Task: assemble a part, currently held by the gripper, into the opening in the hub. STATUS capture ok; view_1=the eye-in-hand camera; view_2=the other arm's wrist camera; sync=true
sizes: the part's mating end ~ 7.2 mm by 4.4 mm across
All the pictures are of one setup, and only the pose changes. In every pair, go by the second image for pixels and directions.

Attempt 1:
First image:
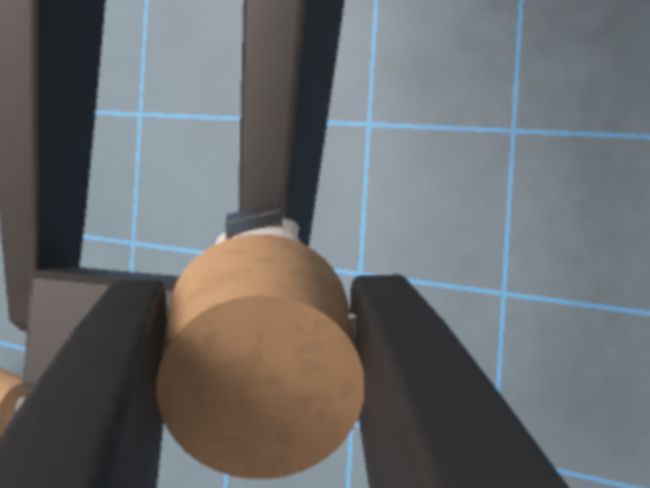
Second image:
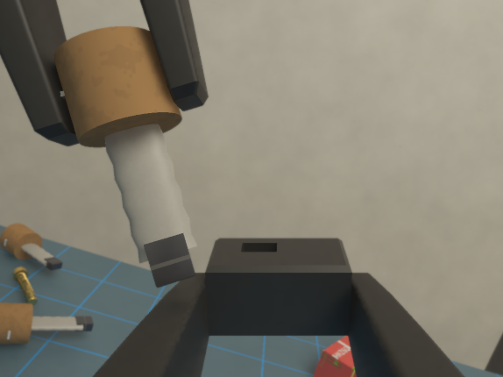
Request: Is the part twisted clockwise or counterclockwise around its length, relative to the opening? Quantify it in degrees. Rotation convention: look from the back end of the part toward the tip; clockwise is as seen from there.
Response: Counterclockwise, 15°
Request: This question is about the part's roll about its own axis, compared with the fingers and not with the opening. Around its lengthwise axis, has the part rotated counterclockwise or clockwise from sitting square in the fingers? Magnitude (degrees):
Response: Counterclockwise, 13°
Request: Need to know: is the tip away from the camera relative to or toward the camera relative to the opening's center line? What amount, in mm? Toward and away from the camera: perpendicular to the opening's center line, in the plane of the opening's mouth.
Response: Toward, 17 mm
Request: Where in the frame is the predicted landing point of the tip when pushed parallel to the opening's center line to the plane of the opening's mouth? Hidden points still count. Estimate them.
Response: [177, 289]

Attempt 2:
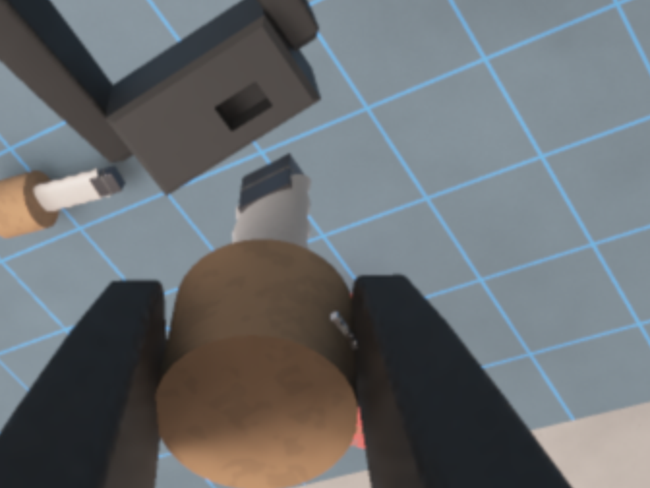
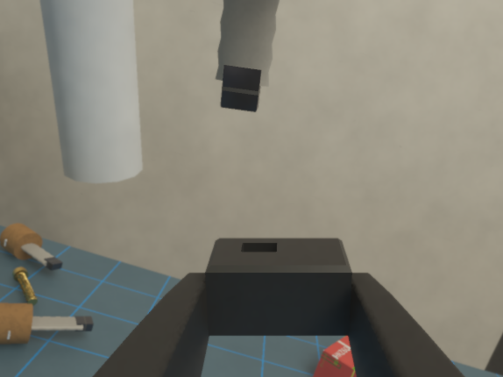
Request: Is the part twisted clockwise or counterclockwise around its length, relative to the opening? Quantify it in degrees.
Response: Clockwise, 2°
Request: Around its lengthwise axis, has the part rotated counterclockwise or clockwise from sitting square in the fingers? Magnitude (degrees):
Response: Counterclockwise, 31°
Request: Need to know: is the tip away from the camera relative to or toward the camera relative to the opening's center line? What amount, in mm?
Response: 0 mm
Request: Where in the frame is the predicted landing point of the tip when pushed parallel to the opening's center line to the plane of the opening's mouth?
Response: [243, 247]

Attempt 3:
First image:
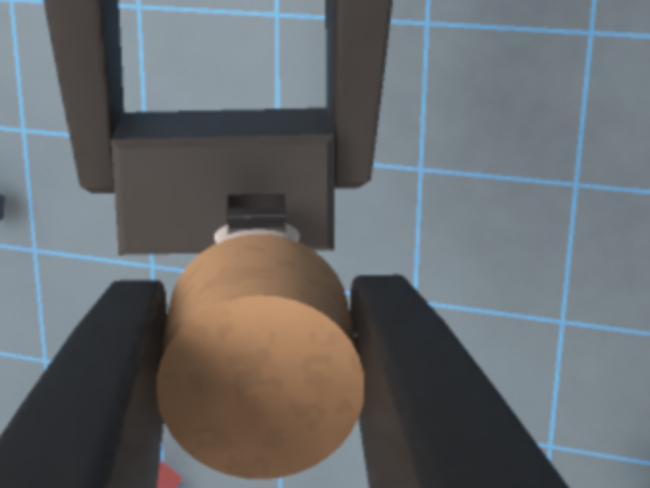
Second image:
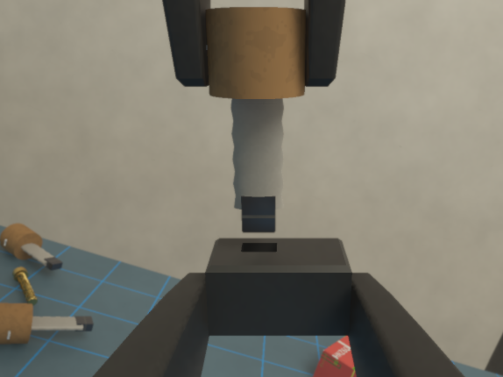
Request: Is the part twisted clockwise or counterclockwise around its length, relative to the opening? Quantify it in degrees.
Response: 0°
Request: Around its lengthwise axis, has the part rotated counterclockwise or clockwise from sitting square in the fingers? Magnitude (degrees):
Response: 0°
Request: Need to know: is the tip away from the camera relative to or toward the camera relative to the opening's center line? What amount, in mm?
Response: 0 mm
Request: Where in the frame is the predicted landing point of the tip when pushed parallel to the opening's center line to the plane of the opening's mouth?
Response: [259, 247]

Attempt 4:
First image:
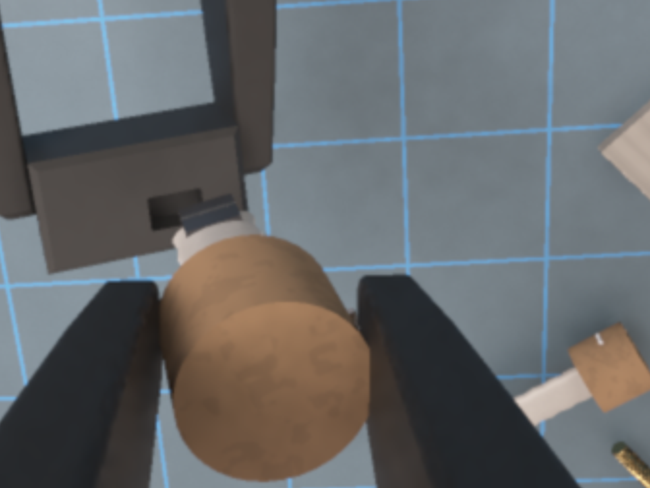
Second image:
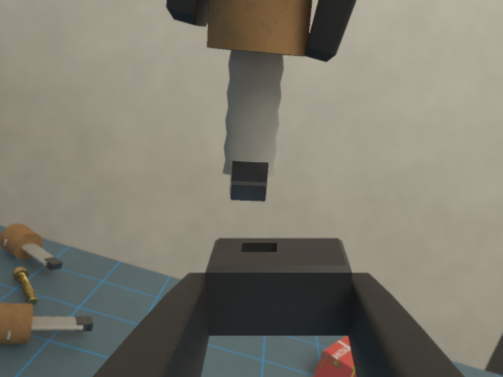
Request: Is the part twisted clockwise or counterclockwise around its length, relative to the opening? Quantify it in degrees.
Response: Counterclockwise, 9°
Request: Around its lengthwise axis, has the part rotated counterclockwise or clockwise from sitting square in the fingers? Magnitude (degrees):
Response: Counterclockwise, 13°
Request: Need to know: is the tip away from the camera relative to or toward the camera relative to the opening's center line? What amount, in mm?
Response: Toward, 3 mm
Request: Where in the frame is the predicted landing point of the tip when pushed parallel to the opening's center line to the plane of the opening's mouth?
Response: [248, 252]

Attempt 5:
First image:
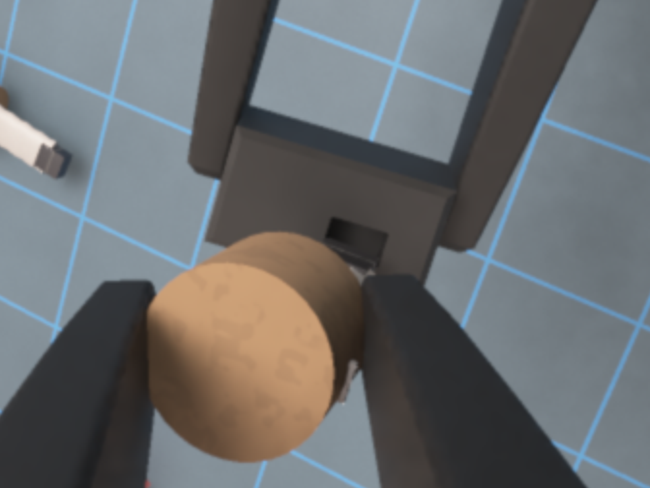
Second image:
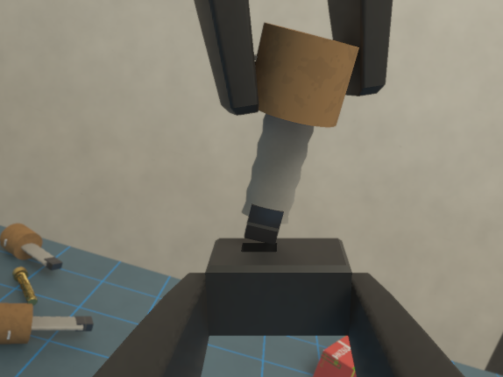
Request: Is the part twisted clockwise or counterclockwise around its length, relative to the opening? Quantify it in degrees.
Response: 0°
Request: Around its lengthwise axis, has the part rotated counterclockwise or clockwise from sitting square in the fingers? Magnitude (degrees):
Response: Clockwise, 19°
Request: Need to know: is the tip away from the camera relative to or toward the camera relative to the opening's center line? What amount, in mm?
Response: Away, 2 mm
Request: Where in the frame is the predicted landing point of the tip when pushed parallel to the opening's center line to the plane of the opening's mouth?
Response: [259, 242]
